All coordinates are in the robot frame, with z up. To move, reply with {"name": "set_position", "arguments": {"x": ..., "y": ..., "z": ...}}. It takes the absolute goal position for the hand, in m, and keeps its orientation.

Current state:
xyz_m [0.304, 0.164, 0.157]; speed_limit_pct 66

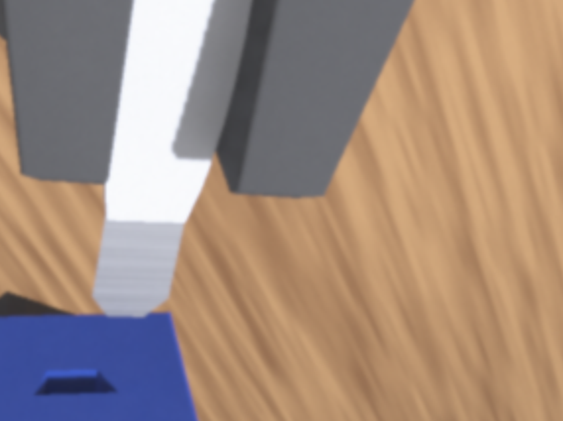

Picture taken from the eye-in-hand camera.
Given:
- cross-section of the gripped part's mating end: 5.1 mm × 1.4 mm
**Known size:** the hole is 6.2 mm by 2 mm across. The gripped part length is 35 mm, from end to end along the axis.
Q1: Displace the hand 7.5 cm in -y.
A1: {"name": "set_position", "arguments": {"x": 0.304, "y": 0.089, "z": 0.157}}
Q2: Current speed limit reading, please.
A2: 66%
